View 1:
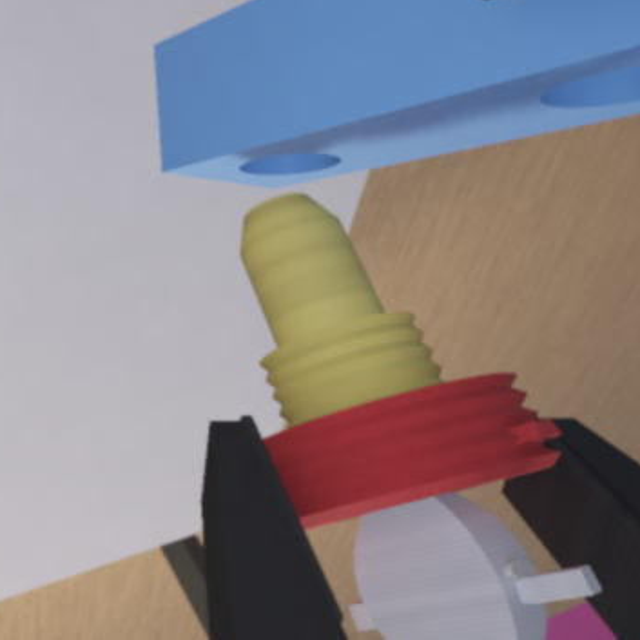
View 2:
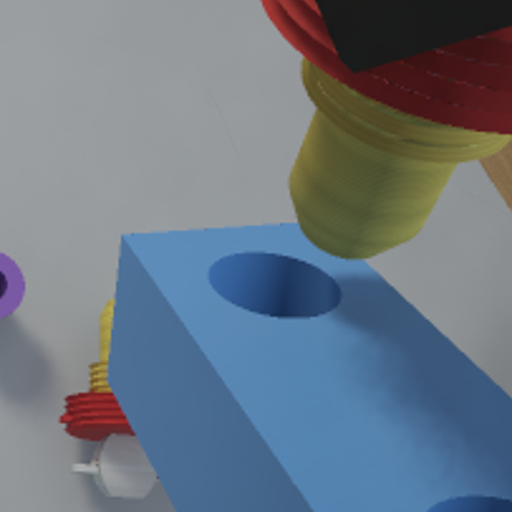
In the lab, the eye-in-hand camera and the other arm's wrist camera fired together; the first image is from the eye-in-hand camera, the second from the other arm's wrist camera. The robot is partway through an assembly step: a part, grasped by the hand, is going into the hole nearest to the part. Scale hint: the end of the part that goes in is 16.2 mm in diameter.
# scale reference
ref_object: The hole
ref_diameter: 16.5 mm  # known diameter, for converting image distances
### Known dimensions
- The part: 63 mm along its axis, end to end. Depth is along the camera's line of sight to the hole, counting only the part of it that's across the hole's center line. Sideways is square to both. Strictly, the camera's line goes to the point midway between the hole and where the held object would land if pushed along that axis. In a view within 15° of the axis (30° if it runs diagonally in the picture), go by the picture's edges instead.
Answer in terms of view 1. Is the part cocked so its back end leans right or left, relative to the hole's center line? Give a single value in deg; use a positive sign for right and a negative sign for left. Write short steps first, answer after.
Tip at (275, 209)
50 mm back along its center line: (429, 550)
If it were straight, that would be at (311, 550)
The difference has a component of 115.7 px right
At about 8.02 px/mm, that's 115.7 / 8.02 = 14.4 mm
Its back end leans asin(14.4 / 50) = 17° that way, so its tip points left
Answer: 17
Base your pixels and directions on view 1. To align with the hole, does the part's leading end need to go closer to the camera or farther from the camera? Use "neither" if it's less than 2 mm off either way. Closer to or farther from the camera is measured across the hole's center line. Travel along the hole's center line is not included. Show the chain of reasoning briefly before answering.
View 1: tip at (275, 209), hole at (289, 164)
View 2: tip at (342, 227), hole at (273, 283)
Let g be the gap along the axis, d the offset away from view 1's camera, and s the offset to the right in view 1
s ≈ -2.8 mm
In view 1 it looks 7.0 mm out along the axis: 0.98 g + 0.21 d = 7.0
In view 2 it looks 6.7 mm across the axis (right is positive): -0.99 d - 0.12 s = 6.7
Solving: g = 8.5 mm, d = -6.4 mm
Answer: Farther
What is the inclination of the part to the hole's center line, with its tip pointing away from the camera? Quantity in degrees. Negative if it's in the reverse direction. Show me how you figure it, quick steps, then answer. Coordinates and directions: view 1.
If it were straight, the part would be seen about 81° from end-on
It's seen about 70° from end-on
Its back end leans 81 - 70 = 11° closer to the camera, so its tip points farther from the camera
Answer: 11
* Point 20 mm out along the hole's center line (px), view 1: (302, 283)
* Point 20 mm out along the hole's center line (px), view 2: (299, 138)
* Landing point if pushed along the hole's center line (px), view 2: (329, 286)
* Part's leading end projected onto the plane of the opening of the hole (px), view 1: (270, 158)
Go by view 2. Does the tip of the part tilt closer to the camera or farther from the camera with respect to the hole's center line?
Farther
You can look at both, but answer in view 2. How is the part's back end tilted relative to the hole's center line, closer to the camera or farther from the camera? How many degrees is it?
Closer, 18 degrees
